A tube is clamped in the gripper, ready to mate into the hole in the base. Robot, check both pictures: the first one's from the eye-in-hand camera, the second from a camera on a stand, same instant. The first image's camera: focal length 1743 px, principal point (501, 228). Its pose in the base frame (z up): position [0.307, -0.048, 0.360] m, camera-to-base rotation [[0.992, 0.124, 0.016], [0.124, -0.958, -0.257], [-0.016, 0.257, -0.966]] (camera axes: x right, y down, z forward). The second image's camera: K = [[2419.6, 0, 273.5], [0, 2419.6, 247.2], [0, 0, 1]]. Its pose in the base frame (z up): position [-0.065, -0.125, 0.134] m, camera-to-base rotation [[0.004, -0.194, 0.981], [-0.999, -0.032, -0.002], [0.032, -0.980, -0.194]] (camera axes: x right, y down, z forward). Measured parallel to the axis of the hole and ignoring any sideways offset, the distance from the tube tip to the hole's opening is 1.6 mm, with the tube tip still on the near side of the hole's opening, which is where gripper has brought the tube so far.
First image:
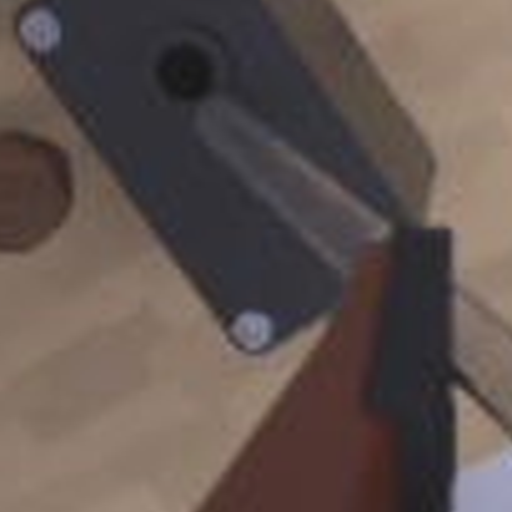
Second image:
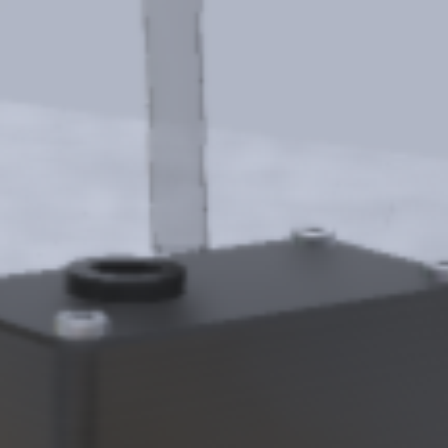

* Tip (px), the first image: (218, 120)
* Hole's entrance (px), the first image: (185, 73)
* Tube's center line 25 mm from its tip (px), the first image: (248, 146)
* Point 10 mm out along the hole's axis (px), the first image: (173, 84)
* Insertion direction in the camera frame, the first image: [0.02, -0.26, 0.97]
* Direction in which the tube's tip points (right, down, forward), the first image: [-0.34, -0.22, 0.92]
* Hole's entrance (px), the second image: (125, 267)
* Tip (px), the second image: (179, 248)
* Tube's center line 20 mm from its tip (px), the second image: (175, 106)
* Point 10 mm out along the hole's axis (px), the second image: (127, 194)
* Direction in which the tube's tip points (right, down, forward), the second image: [0.04, 0.99, -0.16]
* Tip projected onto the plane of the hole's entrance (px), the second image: (179, 259)
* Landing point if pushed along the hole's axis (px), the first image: (219, 118)
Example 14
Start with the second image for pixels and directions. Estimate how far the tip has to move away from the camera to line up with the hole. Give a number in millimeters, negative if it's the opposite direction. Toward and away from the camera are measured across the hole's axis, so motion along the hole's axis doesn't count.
-6.2
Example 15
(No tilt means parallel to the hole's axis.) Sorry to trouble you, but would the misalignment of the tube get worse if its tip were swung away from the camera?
No
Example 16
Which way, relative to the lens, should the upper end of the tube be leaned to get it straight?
Toward the lens
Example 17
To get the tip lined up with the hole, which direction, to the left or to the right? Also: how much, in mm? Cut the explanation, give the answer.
7.3 mm left
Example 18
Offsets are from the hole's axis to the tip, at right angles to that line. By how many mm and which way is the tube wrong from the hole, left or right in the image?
7.3 mm right
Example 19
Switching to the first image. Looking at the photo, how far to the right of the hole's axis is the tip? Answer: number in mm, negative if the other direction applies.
5.6
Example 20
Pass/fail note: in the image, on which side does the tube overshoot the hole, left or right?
Right
